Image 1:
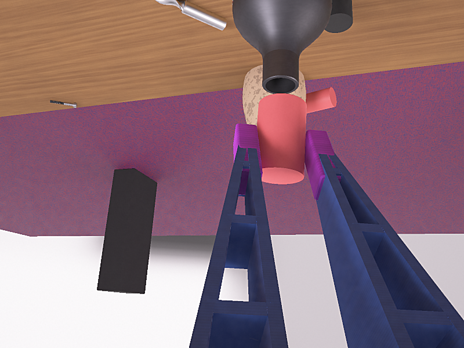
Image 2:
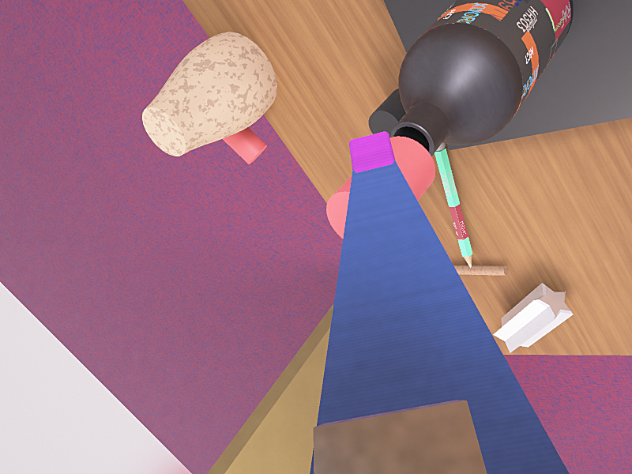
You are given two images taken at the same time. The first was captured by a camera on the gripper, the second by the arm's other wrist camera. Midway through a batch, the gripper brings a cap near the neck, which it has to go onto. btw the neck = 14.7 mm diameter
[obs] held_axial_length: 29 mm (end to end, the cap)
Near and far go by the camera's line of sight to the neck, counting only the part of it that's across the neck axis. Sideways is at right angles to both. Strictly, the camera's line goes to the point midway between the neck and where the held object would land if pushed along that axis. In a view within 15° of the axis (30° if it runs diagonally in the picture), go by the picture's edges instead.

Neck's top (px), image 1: (280, 85)
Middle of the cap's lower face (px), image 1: (282, 105)
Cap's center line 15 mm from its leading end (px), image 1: (280, 140)
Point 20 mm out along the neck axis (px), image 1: (279, 131)
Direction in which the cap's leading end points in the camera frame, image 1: [0.09, -0.94, 0.32]
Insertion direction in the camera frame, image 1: [0.05, -0.95, 0.32]
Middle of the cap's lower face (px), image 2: (406, 164)
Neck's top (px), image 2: (411, 143)
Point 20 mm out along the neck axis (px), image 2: (380, 180)
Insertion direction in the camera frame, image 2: [0.53, -0.62, 0.57]
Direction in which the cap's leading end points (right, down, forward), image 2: [0.54, -0.59, 0.60]
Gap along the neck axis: 10.4 mm
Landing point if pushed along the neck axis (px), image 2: (421, 145)
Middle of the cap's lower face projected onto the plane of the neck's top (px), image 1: (282, 81)
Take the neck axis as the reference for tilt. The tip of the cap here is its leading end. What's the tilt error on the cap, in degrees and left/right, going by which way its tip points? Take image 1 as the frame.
2° right
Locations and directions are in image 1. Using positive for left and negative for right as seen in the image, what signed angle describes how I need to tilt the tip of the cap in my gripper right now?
2°
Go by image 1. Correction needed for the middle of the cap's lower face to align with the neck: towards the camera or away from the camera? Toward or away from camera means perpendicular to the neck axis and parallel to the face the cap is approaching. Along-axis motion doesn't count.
Away
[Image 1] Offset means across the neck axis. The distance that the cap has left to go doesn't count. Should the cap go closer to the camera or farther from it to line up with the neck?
Farther
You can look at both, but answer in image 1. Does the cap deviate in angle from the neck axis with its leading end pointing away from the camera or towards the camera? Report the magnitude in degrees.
1 degree away
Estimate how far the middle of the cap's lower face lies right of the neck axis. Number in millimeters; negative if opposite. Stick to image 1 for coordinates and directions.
0.9
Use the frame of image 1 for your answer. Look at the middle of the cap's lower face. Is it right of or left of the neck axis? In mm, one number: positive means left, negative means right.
-0.9
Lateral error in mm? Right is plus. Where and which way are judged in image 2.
2.7 mm
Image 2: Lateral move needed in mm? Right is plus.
-2.7 mm
